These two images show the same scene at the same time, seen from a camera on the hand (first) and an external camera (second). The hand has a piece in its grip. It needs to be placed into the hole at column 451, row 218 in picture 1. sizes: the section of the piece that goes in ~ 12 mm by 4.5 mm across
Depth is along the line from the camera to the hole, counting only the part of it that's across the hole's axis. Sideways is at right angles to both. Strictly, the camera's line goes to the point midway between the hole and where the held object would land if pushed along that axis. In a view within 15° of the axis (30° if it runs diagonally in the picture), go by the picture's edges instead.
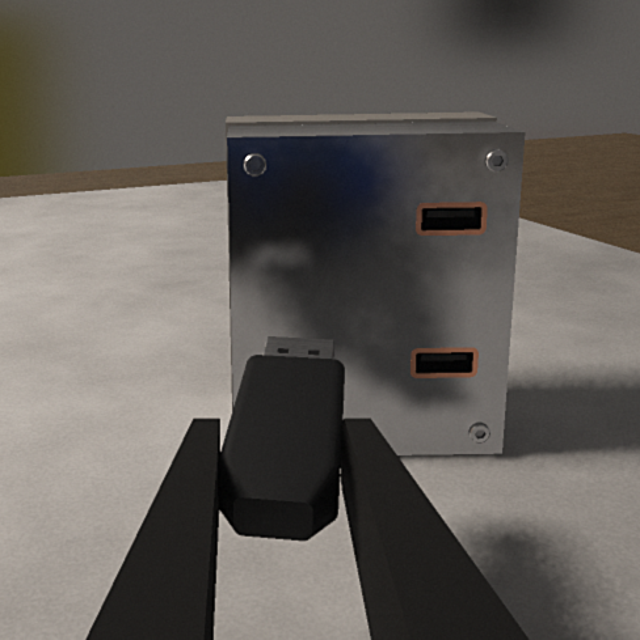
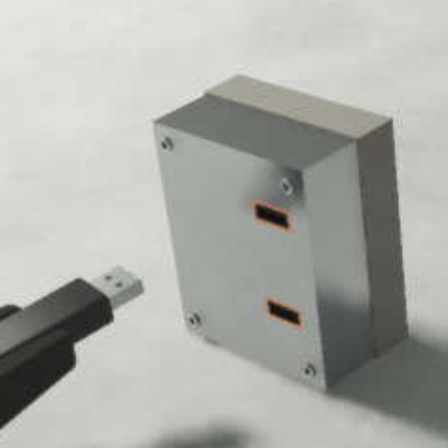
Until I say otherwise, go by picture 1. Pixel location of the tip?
(300, 348)

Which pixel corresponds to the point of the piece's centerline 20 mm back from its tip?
(291, 405)

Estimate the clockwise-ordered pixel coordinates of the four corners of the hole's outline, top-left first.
(421, 207), (482, 206), (480, 229), (420, 230)

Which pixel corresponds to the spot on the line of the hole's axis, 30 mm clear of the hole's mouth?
(494, 256)

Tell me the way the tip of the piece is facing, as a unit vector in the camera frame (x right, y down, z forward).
[0.14, -0.35, 0.93]

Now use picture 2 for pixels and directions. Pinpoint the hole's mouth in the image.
(271, 216)

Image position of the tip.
(131, 278)

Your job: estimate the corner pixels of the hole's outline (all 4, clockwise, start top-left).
(255, 202), (287, 214), (288, 229), (257, 217)

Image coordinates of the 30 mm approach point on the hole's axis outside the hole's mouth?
(193, 262)

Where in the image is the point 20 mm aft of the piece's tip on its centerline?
(73, 312)

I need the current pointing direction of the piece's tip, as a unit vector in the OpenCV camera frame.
[0.75, -0.47, 0.47]

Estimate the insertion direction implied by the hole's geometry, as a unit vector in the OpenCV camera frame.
[0.66, -0.44, 0.61]

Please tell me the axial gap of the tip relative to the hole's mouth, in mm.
27

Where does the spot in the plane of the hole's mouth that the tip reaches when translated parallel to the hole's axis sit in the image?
(198, 239)

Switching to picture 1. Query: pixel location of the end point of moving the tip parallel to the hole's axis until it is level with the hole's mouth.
(292, 302)

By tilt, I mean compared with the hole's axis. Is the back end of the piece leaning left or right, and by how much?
Left, 9°

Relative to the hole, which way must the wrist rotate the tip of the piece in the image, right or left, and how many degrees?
Left, 9 degrees

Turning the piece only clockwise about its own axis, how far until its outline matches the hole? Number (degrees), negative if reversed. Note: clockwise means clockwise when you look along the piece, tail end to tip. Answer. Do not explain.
-1

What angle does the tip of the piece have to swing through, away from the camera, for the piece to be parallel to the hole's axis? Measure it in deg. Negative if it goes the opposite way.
+1

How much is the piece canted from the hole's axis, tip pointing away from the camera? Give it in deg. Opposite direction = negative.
-1

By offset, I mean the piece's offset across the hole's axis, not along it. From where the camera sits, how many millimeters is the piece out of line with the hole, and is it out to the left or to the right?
37 mm, to the left

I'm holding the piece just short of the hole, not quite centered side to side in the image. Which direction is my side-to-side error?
Leftward.
